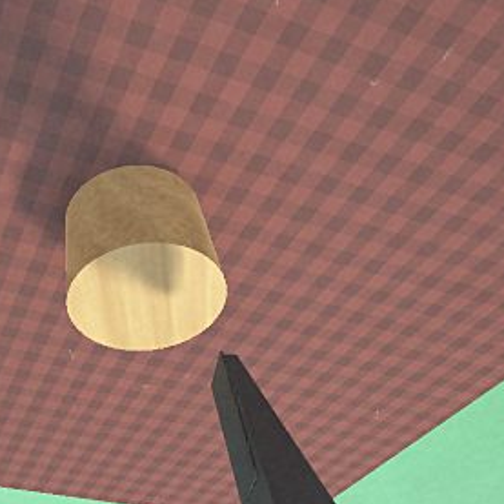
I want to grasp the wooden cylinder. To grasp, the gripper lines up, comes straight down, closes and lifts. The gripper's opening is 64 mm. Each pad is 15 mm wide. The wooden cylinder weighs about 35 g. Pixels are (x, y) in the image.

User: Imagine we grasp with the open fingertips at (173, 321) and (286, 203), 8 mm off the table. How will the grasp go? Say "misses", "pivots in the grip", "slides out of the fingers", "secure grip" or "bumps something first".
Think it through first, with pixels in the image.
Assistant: Way in: clear.
Between the pads: nothing. They close 6 mm to the side of it.
Answer: misses
